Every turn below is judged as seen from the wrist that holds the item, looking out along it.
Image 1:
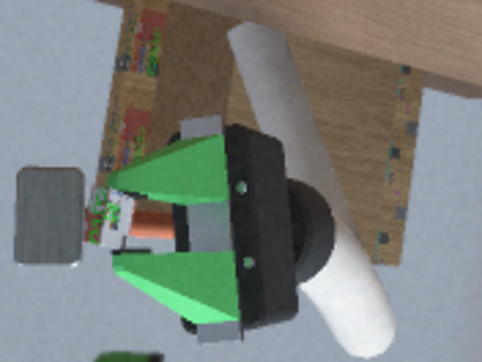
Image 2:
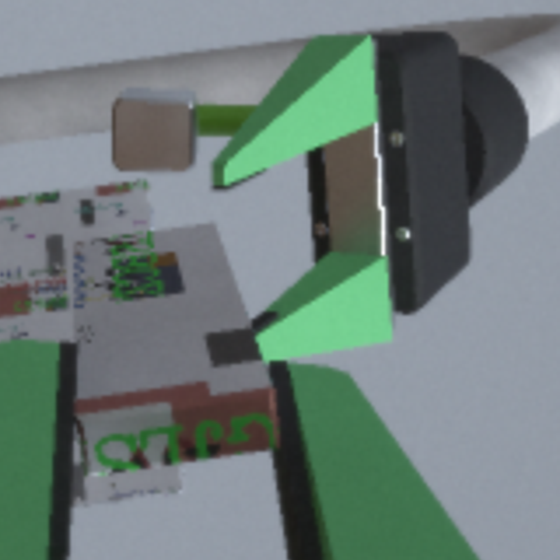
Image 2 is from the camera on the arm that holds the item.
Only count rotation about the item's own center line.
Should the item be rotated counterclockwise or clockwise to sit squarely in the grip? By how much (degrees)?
Clockwise, 14 deg
